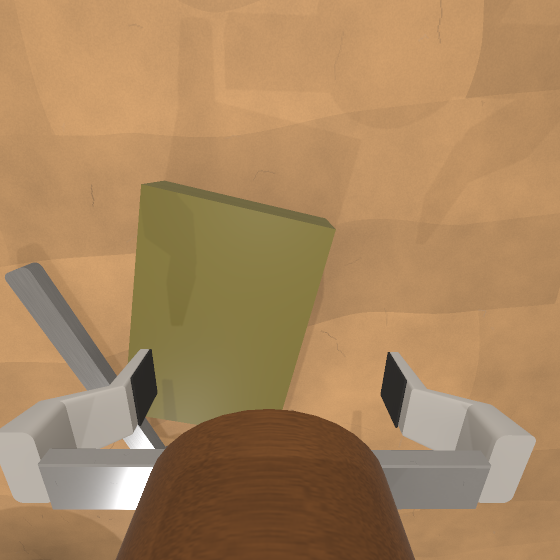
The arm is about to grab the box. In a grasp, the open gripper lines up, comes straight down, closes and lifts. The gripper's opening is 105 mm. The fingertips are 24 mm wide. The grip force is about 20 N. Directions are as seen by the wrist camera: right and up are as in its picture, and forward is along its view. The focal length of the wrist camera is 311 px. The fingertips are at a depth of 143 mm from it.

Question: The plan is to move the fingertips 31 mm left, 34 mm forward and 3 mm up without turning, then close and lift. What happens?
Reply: It's held firmly, and lifts cleanly.

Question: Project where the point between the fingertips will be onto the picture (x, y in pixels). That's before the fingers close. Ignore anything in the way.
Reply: (217, 349)

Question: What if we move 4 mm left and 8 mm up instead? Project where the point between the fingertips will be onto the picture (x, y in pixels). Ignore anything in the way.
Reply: (261, 355)

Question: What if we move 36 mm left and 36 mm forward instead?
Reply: (209, 354)
